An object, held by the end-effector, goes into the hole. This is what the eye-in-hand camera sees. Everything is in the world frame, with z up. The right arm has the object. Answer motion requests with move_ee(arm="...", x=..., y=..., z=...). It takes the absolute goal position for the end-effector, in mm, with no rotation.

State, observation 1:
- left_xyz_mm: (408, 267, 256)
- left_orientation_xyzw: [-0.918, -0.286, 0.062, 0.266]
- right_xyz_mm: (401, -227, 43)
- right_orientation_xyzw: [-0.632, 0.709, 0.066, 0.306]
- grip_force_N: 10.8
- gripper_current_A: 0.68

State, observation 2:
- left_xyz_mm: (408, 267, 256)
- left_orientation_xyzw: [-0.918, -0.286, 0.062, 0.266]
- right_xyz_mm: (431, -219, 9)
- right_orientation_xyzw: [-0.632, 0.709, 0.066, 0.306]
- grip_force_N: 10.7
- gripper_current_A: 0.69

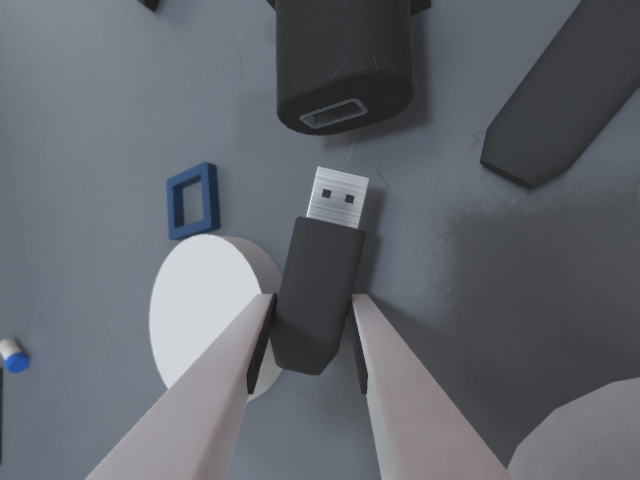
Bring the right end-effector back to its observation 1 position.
move_ee(arm="right", x=401, y=-227, z=43)
